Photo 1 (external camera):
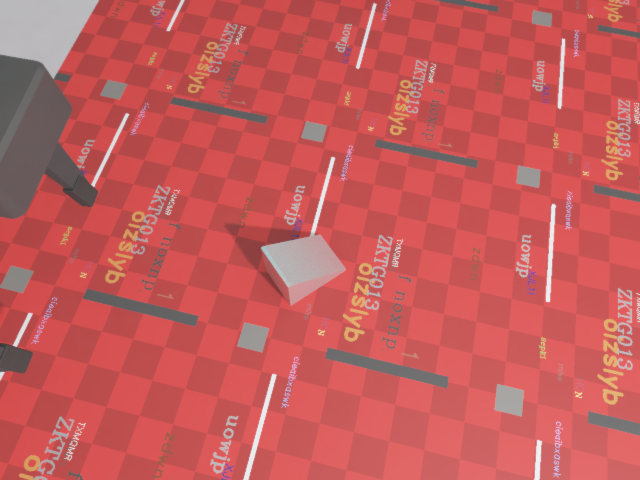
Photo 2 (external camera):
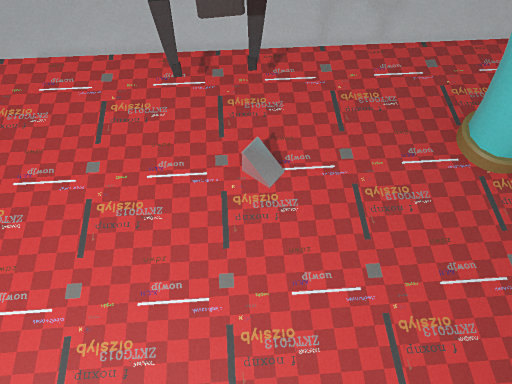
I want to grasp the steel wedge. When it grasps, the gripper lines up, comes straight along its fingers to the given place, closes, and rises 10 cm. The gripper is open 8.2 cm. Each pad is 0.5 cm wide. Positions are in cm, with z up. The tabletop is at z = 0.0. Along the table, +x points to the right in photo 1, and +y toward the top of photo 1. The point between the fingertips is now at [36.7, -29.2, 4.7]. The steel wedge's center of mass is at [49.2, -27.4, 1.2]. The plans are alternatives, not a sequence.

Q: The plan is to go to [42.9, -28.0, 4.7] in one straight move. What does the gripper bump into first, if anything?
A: Nothing

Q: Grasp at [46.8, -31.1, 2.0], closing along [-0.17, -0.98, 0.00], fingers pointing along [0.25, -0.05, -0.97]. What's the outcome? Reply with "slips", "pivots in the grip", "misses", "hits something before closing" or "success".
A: hits something before closing

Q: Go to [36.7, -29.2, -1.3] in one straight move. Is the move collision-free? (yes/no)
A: no

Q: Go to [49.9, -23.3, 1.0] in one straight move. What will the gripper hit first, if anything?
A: The steel wedge

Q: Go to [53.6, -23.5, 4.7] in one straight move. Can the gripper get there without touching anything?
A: Yes
